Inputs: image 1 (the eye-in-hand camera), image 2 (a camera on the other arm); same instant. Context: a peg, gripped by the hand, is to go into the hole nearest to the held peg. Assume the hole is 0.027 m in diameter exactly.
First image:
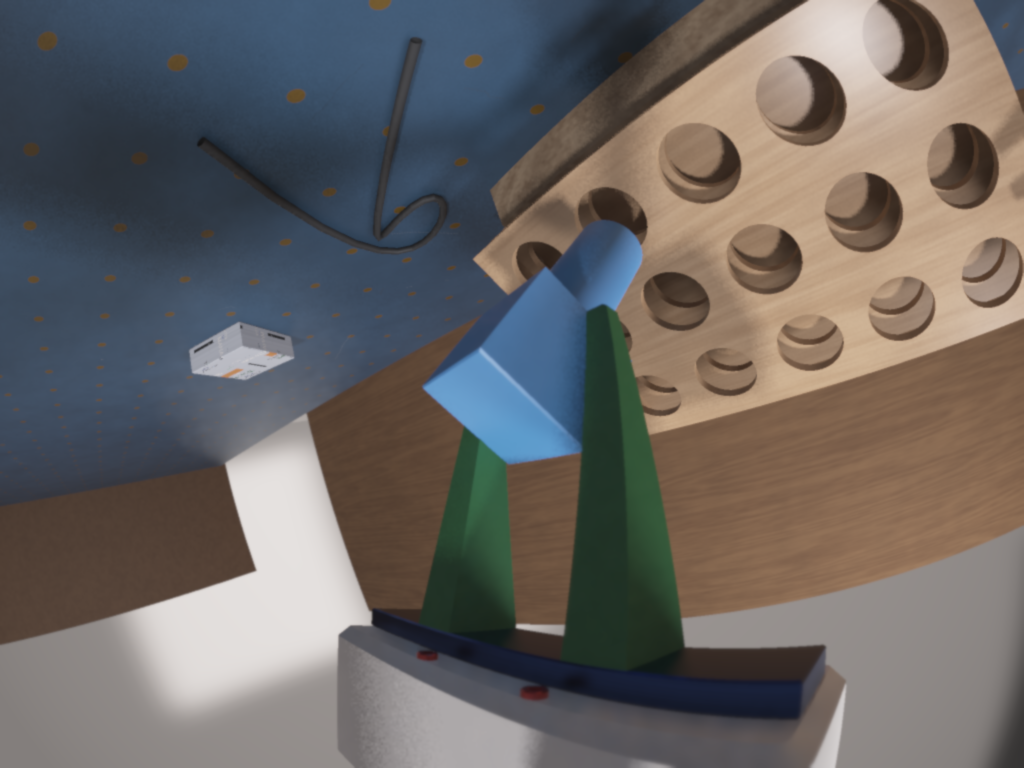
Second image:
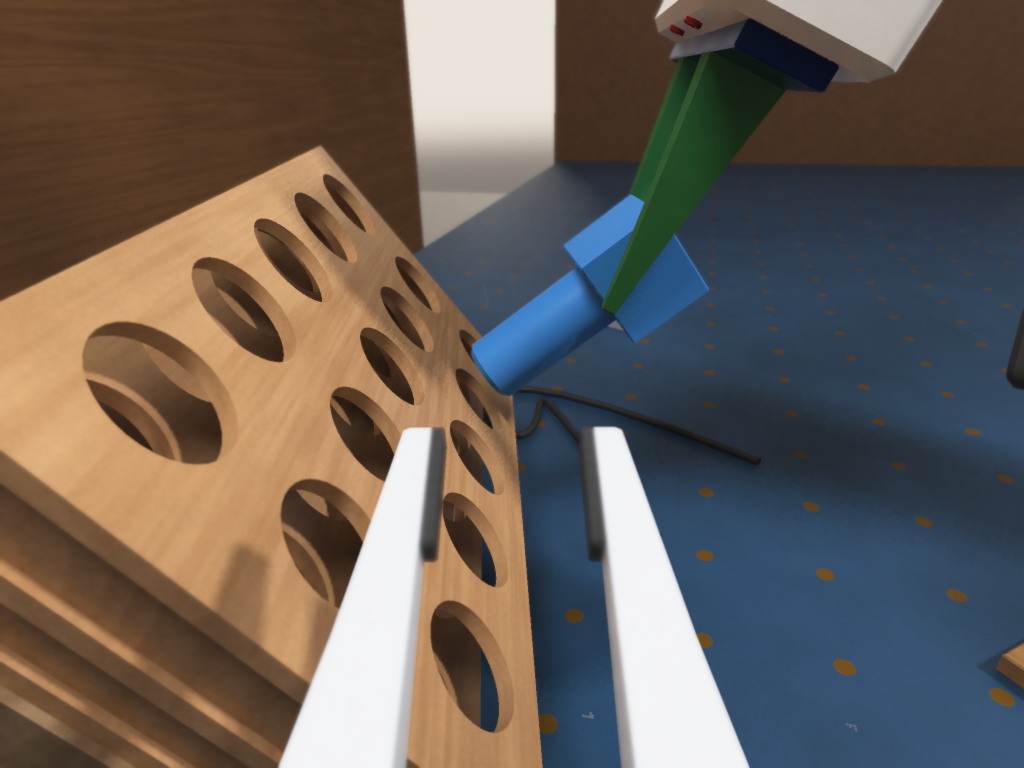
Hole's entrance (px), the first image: (610, 222)
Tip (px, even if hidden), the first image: (611, 247)
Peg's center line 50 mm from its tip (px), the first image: (548, 341)
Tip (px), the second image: (487, 373)
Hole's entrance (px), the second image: (478, 399)
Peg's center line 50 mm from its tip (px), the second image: (603, 288)
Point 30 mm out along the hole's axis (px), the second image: (546, 352)
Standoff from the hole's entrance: 0.009 m
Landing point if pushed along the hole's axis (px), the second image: (469, 386)
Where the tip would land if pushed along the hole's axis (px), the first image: (618, 236)
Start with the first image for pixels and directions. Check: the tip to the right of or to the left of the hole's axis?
Right
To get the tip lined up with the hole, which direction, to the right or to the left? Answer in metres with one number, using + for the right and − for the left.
-0.005
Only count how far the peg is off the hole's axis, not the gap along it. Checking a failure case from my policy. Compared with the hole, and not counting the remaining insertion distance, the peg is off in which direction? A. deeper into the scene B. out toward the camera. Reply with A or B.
A
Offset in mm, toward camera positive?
-3 mm
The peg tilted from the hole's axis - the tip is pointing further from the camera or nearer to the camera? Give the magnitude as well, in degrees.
Nearer, 3.5 degrees
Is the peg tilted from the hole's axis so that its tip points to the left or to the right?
Right
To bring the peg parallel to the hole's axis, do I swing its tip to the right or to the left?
Left
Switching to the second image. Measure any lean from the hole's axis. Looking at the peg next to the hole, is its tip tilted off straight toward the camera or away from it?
Its tip is tilted off toward the camera.
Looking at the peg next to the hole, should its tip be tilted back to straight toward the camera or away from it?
Its tip should be tilted back away from the camera.
